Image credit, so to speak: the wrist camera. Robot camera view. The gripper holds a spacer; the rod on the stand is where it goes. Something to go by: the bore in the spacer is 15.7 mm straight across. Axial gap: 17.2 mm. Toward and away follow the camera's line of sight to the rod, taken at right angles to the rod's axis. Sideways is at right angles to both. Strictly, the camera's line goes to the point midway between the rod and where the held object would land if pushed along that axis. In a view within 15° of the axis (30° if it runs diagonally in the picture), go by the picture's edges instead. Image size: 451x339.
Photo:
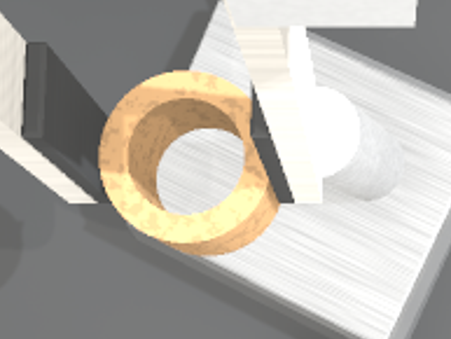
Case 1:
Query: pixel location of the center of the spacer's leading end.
x=208, y=179
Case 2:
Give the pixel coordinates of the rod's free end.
x=316, y=132
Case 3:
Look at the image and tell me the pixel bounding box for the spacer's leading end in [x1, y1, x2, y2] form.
[131, 104, 284, 256]
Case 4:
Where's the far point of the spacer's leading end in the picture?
x=139, y=147
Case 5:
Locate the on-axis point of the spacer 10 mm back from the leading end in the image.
x=195, y=166
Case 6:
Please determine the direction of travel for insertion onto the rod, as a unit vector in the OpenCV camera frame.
[0.22, -0.02, 0.98]
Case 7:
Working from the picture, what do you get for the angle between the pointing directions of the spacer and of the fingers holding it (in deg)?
5.2
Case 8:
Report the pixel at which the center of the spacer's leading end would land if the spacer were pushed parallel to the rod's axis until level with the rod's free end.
x=248, y=192
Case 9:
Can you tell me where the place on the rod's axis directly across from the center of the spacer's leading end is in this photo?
x=282, y=112
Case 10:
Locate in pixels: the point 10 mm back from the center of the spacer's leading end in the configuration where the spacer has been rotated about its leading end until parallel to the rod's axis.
x=180, y=171
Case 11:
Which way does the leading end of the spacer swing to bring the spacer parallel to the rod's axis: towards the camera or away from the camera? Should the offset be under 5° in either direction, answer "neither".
Towards
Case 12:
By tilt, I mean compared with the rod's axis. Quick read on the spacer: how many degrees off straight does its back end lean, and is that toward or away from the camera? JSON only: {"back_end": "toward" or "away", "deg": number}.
{"back_end": "toward", "deg": 10.0}
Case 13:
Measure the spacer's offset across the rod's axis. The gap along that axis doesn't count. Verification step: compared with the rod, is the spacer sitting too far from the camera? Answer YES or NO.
YES
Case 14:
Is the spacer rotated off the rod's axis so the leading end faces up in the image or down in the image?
Down
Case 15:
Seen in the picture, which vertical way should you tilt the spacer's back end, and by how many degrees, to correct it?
Down, 8.4°
